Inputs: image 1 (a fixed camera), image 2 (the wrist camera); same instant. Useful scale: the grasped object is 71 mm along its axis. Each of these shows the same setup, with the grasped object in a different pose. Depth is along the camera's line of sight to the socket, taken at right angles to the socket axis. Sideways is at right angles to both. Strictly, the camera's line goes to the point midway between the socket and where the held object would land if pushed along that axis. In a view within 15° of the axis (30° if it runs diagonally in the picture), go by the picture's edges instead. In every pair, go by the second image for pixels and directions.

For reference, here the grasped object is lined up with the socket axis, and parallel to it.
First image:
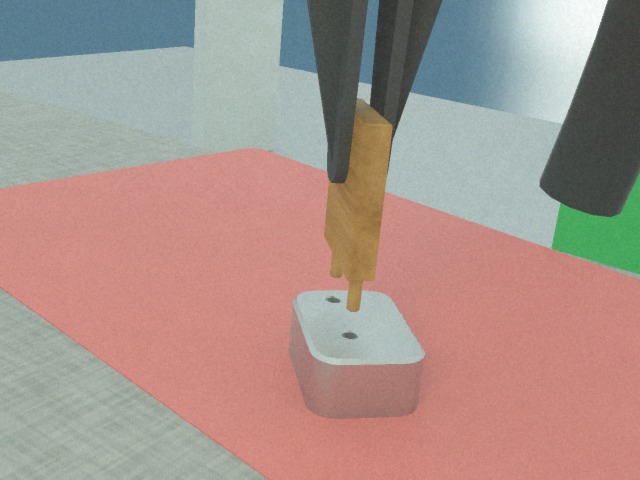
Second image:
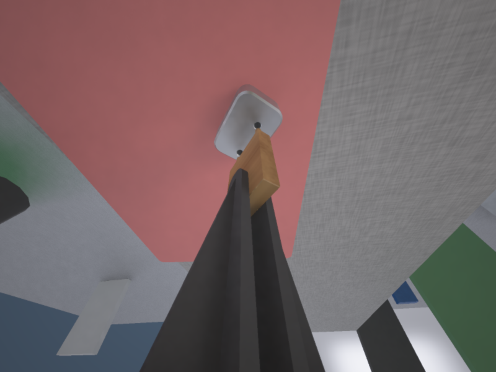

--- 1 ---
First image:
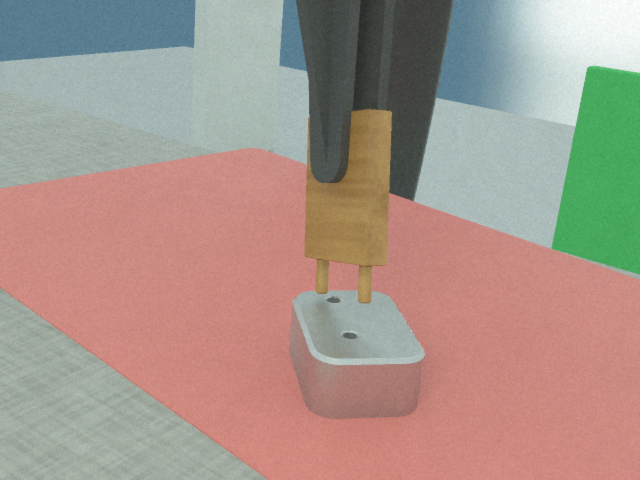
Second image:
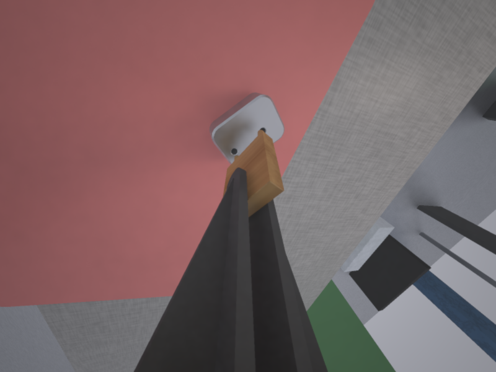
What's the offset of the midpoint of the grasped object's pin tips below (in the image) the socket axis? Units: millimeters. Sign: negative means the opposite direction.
1.1

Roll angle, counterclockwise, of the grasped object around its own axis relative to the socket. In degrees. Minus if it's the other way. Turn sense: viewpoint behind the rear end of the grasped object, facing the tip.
19.5

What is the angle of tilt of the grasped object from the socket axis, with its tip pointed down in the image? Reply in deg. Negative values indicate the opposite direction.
-9.0

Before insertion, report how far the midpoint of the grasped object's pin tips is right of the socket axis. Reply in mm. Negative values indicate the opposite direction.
-2.1

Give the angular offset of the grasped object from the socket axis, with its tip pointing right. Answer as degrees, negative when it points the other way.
15.5

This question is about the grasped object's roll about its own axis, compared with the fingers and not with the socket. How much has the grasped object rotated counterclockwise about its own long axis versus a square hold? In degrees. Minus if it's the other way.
-8.9
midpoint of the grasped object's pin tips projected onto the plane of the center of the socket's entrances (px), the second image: (246, 143)

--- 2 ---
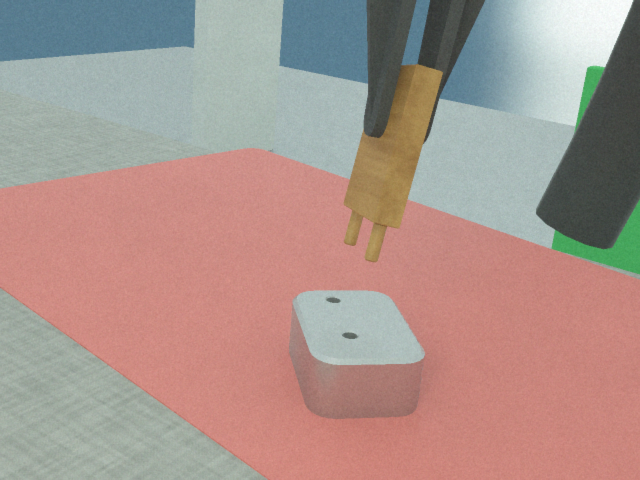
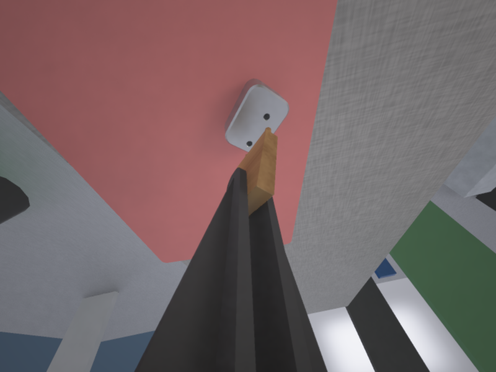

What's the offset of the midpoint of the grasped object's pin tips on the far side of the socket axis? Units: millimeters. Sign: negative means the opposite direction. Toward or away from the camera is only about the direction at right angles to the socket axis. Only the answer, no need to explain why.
-2.9

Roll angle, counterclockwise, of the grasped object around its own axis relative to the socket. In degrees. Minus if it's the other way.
0.0

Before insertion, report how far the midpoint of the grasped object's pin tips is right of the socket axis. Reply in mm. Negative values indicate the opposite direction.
-4.0

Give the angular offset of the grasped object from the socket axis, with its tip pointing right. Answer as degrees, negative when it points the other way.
15.9

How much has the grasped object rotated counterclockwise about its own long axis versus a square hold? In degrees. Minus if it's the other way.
0.1
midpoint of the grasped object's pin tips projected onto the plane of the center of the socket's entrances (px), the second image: (252, 130)
